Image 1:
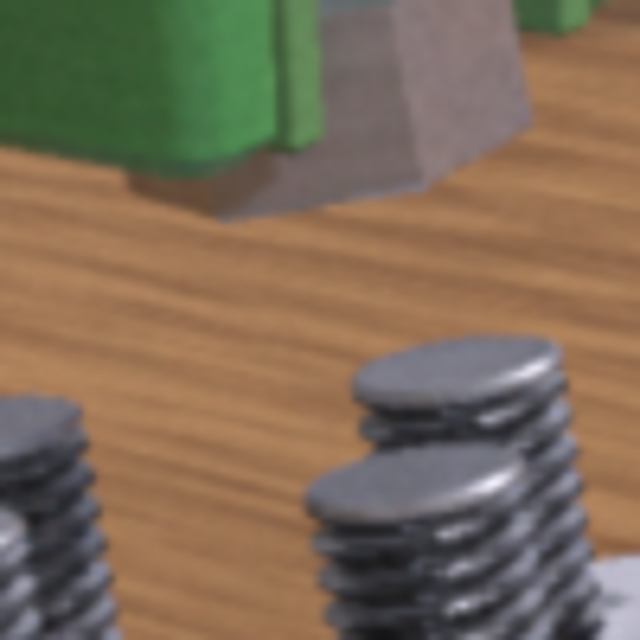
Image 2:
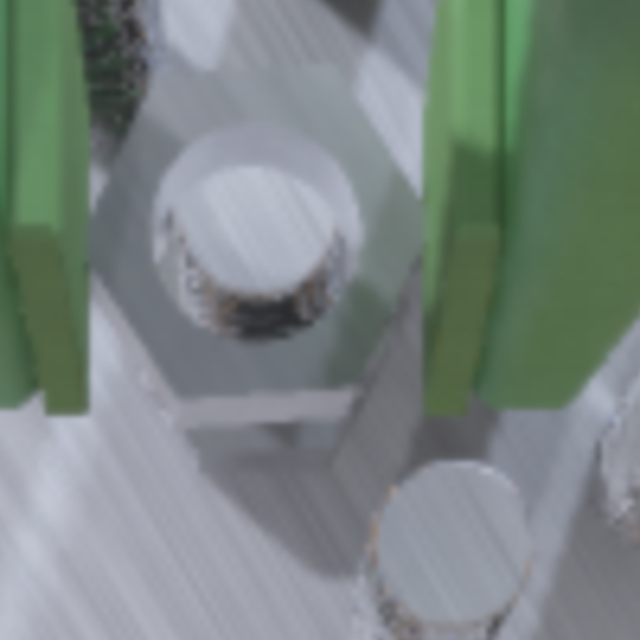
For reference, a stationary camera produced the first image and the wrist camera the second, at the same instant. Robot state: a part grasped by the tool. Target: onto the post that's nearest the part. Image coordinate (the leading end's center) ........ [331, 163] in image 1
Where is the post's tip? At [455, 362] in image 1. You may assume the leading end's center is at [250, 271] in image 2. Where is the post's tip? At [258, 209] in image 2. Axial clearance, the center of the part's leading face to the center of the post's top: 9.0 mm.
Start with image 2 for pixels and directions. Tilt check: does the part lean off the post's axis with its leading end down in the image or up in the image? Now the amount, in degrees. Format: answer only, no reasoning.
0 degrees
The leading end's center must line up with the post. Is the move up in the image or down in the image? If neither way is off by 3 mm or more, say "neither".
up
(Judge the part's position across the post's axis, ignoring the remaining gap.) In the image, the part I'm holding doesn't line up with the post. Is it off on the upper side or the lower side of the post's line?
lower
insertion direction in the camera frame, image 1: [0.14, 0.95, 0.29]
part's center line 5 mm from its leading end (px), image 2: [253, 249]
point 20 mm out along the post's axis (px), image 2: [255, 105]
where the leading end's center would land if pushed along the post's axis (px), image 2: [252, 309]
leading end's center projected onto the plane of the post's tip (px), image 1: [363, 357]
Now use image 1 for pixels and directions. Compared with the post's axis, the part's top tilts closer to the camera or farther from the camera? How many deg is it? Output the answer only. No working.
closer, 1 degree
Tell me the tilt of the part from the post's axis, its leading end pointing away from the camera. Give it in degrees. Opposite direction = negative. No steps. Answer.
1
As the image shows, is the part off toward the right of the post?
No
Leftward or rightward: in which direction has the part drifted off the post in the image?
Leftward
